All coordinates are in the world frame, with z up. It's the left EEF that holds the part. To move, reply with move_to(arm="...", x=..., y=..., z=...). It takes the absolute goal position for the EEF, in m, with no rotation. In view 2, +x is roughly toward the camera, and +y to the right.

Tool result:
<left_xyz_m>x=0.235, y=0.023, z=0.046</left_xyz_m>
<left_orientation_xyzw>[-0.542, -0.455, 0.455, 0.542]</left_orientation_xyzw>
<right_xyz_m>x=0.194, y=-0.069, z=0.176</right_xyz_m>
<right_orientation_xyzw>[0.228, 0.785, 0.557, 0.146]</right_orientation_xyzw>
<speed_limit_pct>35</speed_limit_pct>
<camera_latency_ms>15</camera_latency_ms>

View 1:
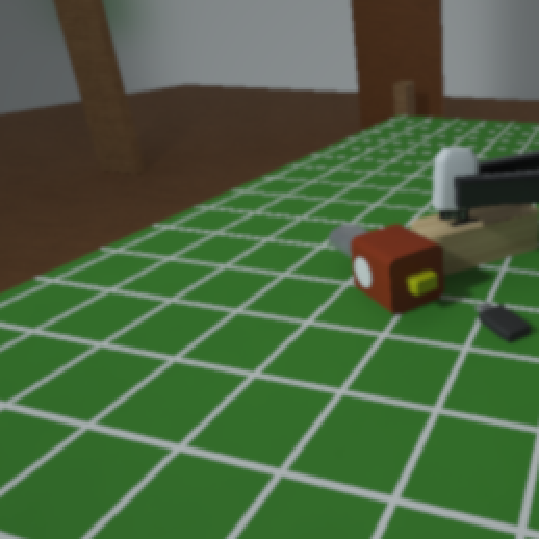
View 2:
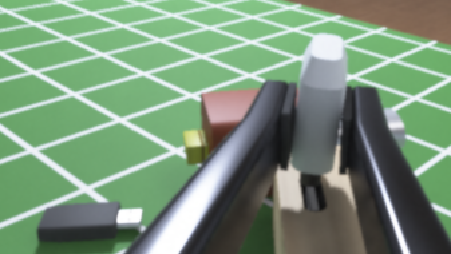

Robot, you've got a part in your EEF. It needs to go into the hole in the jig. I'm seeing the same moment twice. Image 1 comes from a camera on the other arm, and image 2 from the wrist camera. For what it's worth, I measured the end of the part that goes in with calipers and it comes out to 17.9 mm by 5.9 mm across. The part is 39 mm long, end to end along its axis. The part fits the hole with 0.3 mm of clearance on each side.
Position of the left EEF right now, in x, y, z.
x=0.235, y=0.023, z=0.046
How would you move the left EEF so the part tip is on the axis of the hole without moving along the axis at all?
move_to(arm="left", x=0.242, y=0.023, z=0.046)
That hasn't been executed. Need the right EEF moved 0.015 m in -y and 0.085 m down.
move_to(arm="right", x=0.194, y=-0.084, z=0.091)
